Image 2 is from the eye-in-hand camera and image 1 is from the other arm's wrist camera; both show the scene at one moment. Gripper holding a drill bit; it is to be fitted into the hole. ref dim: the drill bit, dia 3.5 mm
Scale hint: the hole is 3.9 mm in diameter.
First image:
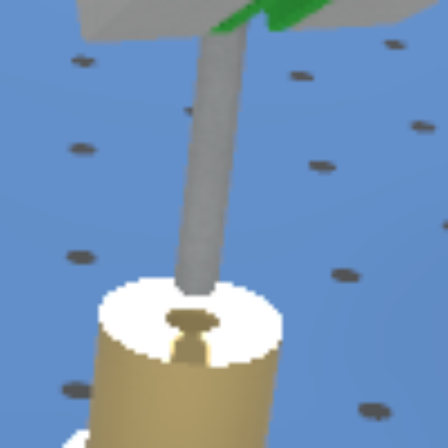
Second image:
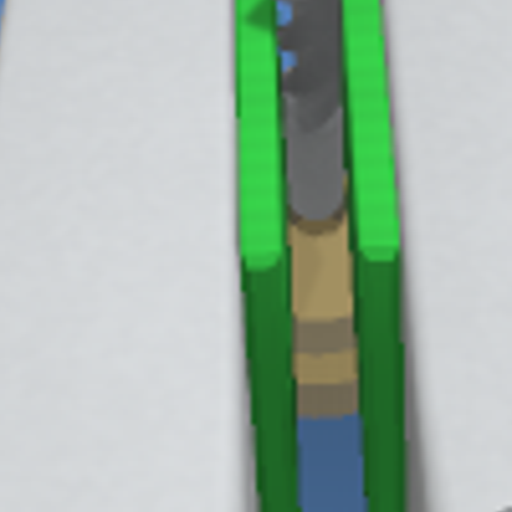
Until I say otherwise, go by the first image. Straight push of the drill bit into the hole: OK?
Yes. It's lined up and straight, so push it straight in.
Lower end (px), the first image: (195, 290)
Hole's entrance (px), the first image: (191, 319)
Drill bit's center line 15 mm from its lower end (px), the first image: (215, 115)
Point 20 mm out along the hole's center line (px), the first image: (218, 85)
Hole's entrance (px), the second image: (315, 203)
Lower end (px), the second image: (315, 193)
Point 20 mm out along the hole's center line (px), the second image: (312, 130)
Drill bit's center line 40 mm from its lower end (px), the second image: (308, 23)
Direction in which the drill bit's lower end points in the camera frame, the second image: [-0.02, 0.29, 0.96]
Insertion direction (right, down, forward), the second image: [-0.02, 0.30, 0.95]
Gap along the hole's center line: 2.5 mm
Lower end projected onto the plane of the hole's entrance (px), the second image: (316, 201)
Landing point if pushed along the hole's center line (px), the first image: (191, 318)
